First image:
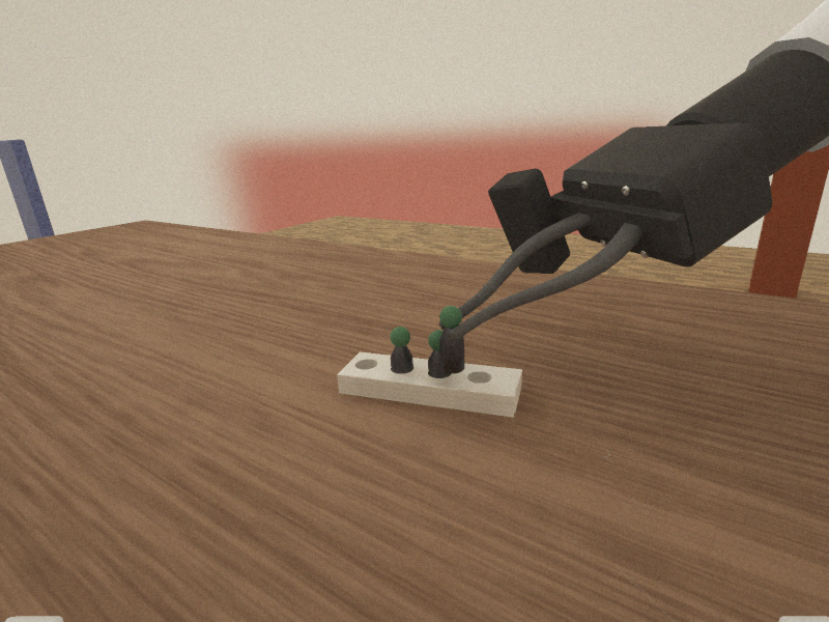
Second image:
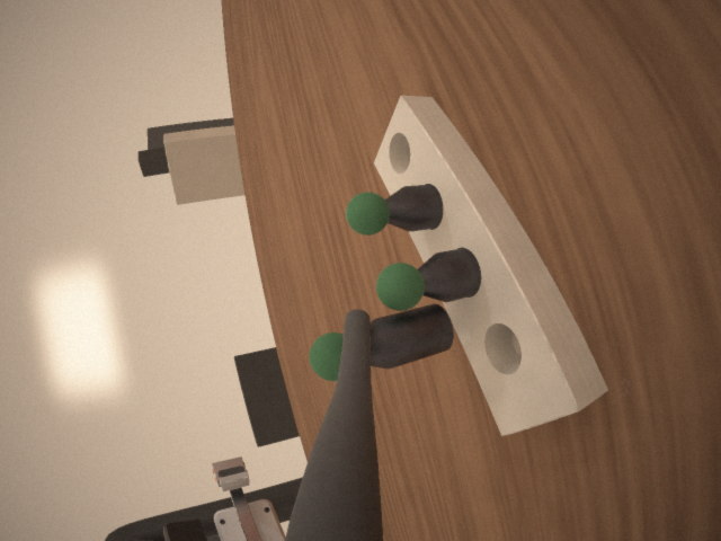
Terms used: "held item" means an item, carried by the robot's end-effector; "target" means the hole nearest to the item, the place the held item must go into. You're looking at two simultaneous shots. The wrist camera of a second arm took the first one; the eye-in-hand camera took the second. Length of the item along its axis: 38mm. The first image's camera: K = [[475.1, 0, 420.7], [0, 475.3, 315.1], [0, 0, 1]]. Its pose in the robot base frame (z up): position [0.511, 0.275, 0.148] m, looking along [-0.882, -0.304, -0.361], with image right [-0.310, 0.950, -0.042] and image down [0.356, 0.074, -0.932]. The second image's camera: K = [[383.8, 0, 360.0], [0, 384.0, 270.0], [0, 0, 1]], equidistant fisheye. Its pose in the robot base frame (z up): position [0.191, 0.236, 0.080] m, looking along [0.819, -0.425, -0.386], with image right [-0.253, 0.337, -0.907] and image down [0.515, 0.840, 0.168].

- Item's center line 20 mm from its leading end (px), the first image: (451, 336)
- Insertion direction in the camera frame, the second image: [0.91, -0.17, 0.39]
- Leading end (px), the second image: (440, 327)
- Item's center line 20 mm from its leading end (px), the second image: (375, 345)
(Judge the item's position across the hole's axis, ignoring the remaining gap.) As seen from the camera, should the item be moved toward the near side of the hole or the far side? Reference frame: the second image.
near
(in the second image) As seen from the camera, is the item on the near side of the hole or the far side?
far
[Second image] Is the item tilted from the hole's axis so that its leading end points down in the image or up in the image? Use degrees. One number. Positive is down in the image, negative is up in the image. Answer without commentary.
0
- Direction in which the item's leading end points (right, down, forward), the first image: [0.06, 0.92, 0.39]
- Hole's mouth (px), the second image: (502, 349)
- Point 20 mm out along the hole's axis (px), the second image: (441, 372)
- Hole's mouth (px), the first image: (479, 377)
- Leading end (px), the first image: (452, 368)
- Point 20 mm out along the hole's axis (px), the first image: (479, 345)
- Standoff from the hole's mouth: 8.9 mm
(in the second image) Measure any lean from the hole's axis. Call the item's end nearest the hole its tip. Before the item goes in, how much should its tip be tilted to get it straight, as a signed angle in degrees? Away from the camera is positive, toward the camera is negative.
+2°
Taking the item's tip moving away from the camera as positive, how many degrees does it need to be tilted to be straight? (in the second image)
2°
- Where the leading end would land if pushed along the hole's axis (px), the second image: (465, 319)
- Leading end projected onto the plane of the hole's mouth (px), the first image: (453, 382)
